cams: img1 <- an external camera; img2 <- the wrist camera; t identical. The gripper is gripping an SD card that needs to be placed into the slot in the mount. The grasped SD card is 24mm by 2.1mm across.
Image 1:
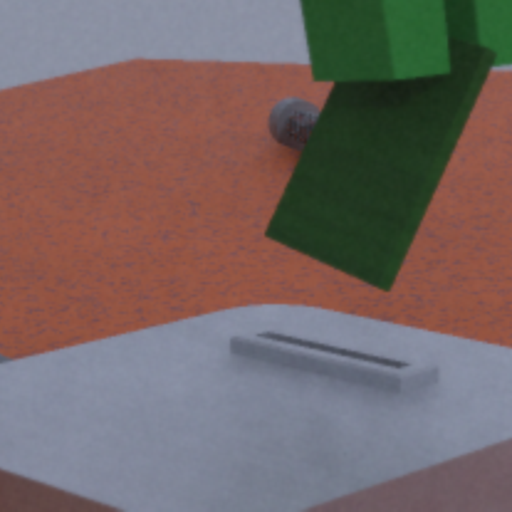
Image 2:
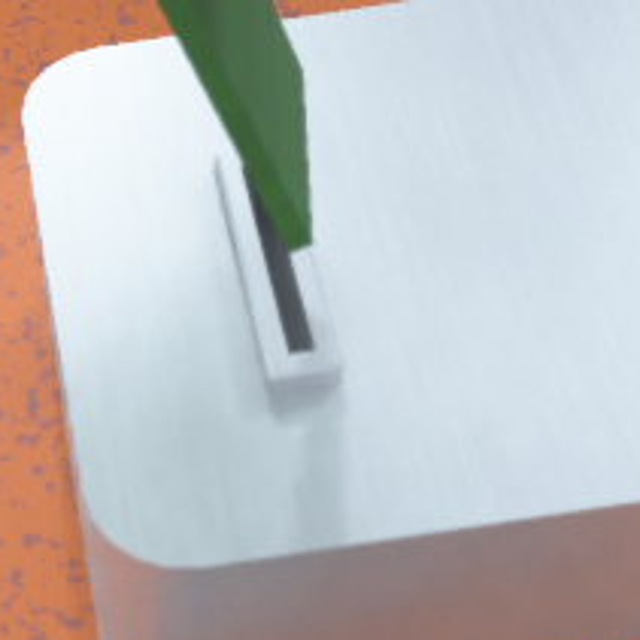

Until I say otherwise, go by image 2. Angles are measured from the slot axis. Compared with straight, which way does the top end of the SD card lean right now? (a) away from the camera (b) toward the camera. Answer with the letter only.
a

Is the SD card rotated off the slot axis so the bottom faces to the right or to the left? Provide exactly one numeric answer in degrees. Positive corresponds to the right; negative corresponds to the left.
+28.6

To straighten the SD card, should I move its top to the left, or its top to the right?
Top to the right

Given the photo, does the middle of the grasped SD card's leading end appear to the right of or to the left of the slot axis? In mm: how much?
0.9 mm right

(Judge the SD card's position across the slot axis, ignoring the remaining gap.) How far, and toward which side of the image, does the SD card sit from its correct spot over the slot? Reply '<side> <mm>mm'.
right 0.9mm

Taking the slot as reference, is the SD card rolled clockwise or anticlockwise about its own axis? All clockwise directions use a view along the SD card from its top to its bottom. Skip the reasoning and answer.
Clockwise

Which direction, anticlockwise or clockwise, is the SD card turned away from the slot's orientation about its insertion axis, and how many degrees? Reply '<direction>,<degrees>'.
clockwise,9.0

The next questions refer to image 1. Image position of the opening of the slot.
[330, 349]

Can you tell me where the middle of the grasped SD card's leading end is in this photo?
[323, 263]

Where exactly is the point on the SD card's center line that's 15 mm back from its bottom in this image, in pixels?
[374, 154]

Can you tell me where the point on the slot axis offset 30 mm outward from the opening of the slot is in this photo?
[326, 111]

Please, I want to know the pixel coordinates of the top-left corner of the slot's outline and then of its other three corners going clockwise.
[254, 335], [268, 331], [412, 364], [398, 368]

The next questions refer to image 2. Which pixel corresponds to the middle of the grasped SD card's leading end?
[298, 159]

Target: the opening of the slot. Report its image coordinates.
[276, 254]

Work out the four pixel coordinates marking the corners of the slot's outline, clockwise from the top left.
[240, 165], [265, 161], [316, 350], [288, 354]

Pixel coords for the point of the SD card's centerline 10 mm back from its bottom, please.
[251, 63]

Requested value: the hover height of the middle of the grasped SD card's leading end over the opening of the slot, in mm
11.0

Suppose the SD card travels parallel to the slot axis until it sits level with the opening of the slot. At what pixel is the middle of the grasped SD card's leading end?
[286, 252]

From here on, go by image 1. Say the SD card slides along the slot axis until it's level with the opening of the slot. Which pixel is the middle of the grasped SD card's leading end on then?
[325, 350]

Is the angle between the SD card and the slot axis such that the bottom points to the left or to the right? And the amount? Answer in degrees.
25.9 degrees left

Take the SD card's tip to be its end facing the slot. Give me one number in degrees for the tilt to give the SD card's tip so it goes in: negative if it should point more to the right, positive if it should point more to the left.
-25.9°
